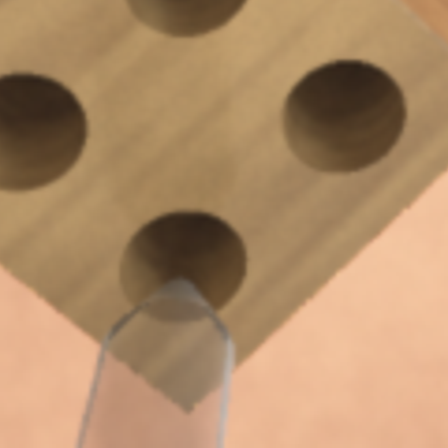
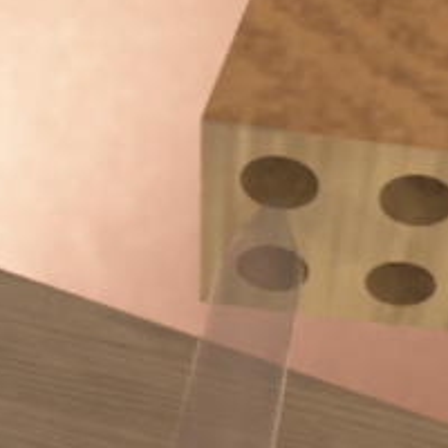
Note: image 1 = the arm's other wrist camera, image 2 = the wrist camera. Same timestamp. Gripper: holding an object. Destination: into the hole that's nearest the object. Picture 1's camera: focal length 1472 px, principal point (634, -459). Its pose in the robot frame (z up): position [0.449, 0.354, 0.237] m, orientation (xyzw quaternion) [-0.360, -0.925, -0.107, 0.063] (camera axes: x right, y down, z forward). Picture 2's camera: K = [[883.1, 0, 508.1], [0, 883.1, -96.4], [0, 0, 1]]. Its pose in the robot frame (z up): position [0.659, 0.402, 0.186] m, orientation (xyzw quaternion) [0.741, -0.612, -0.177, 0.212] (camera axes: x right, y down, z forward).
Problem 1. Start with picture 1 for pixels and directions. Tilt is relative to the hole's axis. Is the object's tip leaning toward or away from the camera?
It's leaning away from the camera.
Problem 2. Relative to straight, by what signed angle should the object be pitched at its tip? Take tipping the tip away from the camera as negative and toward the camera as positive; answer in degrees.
+4°
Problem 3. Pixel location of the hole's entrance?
(183, 267)
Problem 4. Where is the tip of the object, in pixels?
(178, 293)
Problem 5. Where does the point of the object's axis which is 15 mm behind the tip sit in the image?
(161, 382)
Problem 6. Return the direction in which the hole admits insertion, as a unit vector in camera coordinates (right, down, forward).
[-0.19, -0.15, 0.97]
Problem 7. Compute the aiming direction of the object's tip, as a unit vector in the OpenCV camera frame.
[-0.20, -0.08, 0.98]
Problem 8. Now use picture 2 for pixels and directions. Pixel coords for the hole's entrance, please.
(279, 183)
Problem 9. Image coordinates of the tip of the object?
(274, 203)
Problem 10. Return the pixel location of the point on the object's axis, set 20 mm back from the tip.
(250, 319)
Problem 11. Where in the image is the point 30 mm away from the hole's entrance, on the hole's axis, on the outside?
(232, 351)
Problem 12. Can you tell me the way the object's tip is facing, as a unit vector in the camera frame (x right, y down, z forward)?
[-0.04, -0.58, 0.81]
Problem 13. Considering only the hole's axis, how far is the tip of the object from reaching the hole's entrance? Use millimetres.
4 mm
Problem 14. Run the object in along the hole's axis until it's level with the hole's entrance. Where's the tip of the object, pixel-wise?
(279, 182)
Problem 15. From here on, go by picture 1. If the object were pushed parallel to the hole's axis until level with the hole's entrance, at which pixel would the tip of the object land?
(182, 267)
